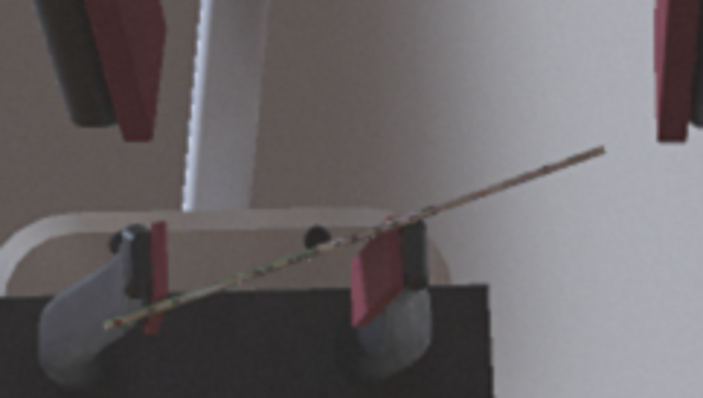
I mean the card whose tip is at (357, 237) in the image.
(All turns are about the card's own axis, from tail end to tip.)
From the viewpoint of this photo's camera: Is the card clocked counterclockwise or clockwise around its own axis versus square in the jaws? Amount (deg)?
counterclockwise, 18°
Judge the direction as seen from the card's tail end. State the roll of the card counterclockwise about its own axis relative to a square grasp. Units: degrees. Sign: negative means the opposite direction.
-18
